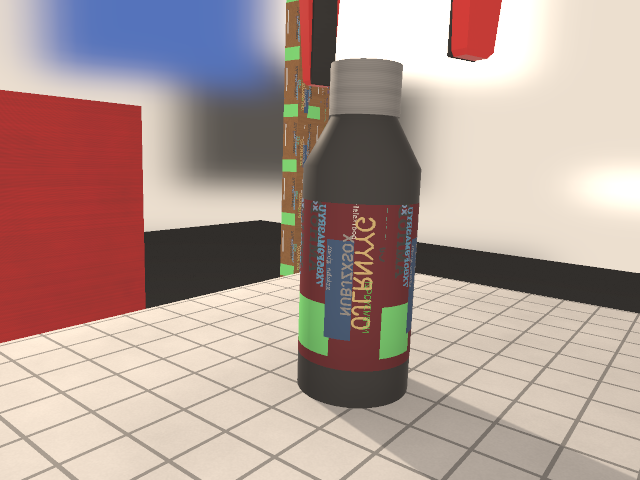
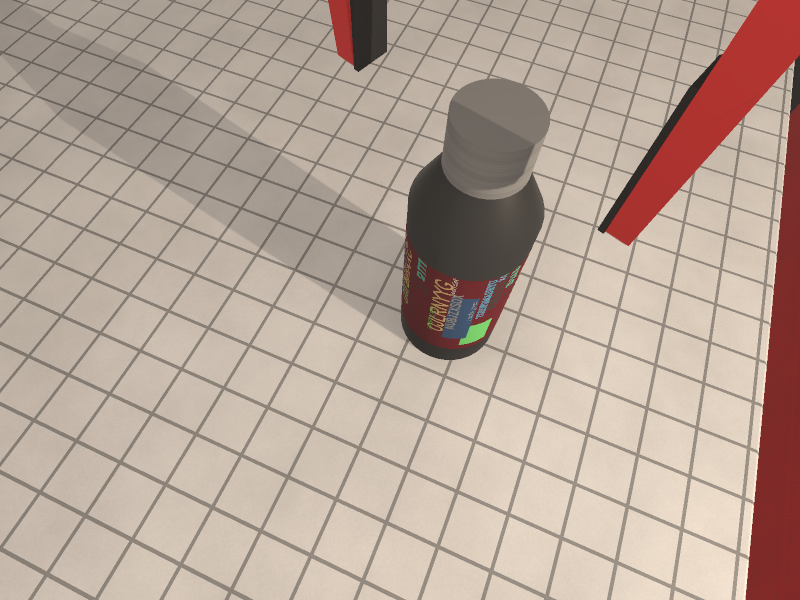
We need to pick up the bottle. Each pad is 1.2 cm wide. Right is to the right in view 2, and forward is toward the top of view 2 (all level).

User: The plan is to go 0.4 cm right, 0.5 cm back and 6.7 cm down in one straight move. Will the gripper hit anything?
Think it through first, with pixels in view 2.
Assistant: Path of the gripper's tip: (481, 132) to (464, 271)
Height above the table: 12.8 cm to 6.1 cm
Nothing is in the way.
Answer: No
